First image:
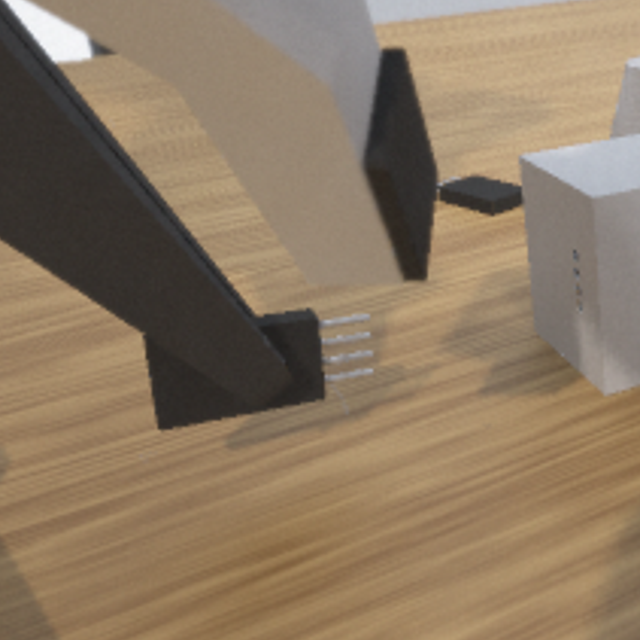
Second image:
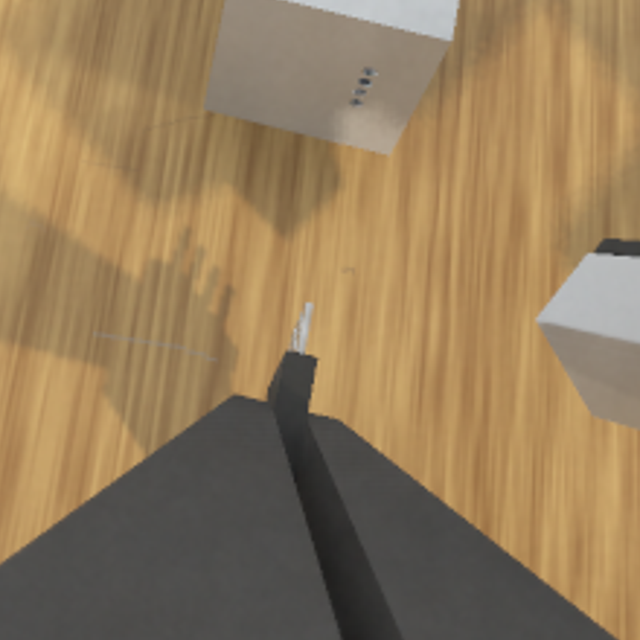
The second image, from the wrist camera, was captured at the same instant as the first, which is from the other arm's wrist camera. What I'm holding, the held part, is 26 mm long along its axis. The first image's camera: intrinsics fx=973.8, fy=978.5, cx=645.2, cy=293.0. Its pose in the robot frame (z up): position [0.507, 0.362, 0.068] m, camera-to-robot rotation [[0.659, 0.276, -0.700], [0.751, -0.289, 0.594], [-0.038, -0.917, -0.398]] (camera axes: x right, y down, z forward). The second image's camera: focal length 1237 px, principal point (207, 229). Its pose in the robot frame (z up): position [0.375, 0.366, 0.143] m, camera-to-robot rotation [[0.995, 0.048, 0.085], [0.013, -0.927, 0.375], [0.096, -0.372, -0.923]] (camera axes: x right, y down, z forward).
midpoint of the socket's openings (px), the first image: (577, 281)
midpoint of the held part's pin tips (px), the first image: (370, 345)
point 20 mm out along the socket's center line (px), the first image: (439, 315)
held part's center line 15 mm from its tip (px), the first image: (247, 366)
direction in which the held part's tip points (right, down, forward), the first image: [0.87, -0.15, 0.47]
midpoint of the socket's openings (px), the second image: (362, 87)
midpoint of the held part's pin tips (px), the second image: (302, 318)
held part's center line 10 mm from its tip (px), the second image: (286, 401)
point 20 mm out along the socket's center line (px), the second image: (332, 239)
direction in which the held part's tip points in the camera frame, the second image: [0.21, -0.86, 0.46]
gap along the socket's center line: 29 mm
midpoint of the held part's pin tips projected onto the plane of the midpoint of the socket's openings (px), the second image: (348, 94)
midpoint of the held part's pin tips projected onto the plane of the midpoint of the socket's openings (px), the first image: (574, 293)

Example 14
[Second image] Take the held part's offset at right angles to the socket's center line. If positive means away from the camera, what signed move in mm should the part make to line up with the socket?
-2 mm

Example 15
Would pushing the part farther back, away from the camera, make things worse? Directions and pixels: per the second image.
Yes

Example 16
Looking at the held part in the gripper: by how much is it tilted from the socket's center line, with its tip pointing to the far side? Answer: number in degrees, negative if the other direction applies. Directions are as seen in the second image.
5

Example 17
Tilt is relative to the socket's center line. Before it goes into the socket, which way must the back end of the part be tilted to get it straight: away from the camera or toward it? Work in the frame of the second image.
The back end must be tilted 5° away from the camera.

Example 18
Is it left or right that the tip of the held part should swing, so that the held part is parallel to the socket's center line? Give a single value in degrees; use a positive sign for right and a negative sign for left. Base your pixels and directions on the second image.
1

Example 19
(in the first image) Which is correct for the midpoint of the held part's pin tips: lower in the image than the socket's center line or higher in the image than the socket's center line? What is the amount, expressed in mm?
2 mm lower
